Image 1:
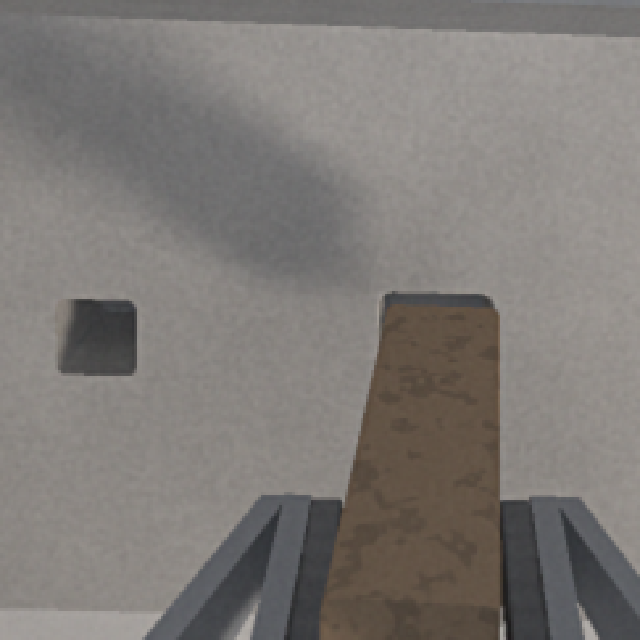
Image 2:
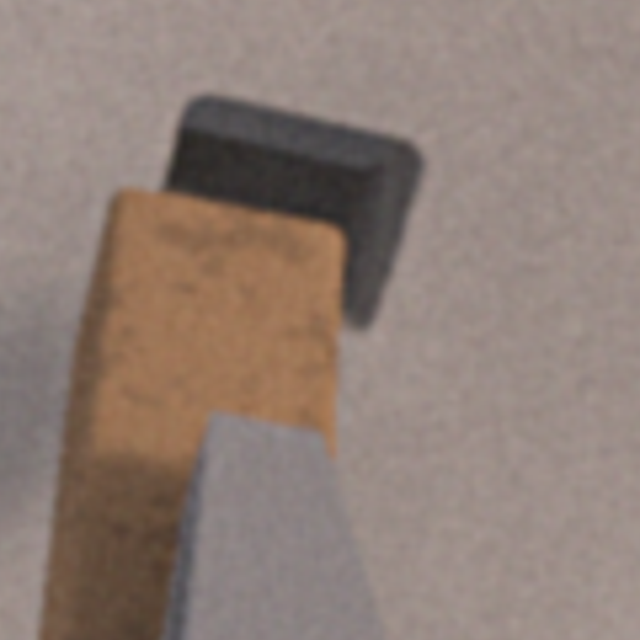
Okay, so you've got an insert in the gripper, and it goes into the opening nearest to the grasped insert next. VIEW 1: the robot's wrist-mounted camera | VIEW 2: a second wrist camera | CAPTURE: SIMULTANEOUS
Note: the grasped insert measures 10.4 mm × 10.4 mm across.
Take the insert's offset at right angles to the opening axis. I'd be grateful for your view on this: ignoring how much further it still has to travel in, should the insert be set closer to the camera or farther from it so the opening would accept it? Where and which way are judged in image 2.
farther
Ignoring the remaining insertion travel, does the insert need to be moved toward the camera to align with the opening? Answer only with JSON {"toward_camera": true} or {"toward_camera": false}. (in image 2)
{"toward_camera": false}
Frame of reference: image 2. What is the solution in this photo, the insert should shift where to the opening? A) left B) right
B
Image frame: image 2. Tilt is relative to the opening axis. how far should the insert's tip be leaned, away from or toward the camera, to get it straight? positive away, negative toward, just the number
+3°
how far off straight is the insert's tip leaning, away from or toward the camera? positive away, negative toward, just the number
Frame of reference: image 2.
-3°
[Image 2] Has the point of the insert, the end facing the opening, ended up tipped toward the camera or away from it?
Toward the camera
